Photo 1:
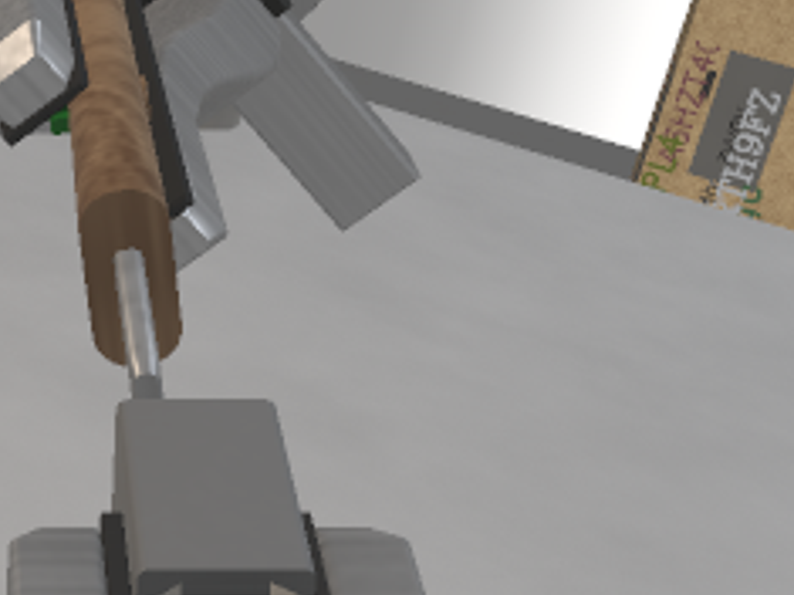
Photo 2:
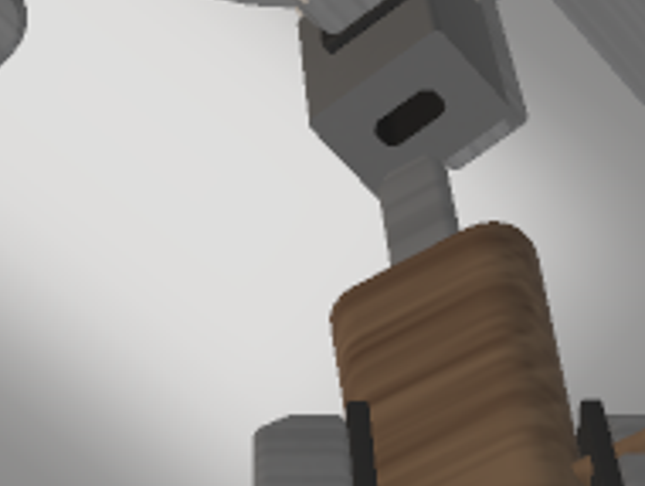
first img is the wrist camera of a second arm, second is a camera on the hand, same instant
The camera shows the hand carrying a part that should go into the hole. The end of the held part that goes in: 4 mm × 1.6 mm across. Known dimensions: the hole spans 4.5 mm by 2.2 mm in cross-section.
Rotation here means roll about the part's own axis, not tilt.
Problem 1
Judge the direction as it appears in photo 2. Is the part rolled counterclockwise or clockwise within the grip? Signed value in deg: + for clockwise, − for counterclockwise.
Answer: -31.5
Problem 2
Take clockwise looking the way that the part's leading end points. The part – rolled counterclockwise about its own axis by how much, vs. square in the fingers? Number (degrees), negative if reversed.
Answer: +31.5
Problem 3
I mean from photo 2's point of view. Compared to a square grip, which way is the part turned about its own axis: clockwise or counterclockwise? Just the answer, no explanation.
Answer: Counterclockwise
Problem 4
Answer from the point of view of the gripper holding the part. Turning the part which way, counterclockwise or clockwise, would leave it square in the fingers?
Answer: Clockwise
